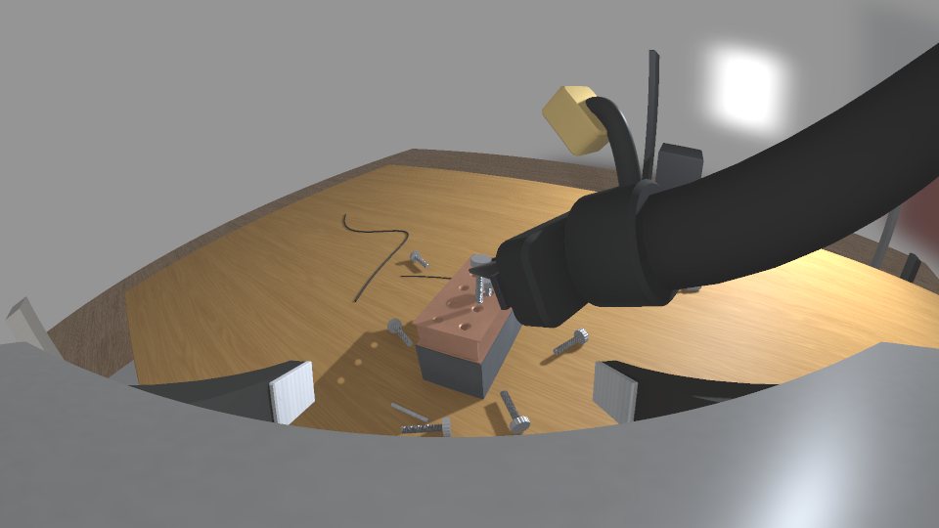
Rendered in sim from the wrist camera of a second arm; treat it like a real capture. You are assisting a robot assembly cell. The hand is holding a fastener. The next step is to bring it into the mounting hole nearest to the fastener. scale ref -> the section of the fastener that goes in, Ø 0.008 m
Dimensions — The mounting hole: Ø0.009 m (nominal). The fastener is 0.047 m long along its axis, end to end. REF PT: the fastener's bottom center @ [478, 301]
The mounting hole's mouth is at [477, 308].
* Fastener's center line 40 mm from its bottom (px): [480, 265]
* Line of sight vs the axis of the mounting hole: 52°
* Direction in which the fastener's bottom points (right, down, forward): [-0.03, 0.90, 0.44]
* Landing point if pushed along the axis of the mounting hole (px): [479, 306]

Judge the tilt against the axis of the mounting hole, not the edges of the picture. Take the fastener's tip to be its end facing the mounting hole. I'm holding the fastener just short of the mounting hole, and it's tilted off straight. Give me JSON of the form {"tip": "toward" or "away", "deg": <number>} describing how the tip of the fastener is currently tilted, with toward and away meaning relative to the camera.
{"tip": "toward", "deg": 4}

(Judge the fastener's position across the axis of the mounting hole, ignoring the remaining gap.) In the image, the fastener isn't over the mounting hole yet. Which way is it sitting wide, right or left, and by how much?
Right, 2 mm

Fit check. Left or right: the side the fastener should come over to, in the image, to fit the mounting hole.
Left

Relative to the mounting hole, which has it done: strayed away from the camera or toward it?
away

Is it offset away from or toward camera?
Away

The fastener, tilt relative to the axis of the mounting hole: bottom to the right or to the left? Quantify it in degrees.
Left, 5°

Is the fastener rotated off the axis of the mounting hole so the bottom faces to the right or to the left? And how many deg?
Left, 5°
